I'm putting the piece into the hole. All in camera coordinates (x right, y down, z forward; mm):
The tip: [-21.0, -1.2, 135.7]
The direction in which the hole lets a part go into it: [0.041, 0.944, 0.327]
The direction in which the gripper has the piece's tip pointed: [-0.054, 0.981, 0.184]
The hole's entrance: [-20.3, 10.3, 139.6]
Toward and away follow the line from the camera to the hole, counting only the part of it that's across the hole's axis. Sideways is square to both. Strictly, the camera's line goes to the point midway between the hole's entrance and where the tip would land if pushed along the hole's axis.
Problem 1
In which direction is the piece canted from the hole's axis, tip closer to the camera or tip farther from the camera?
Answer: closer
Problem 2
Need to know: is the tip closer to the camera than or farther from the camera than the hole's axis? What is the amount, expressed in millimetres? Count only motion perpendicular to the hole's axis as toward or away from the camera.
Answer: 0 mm
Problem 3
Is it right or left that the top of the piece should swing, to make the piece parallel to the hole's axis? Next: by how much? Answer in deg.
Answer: 7 degrees left
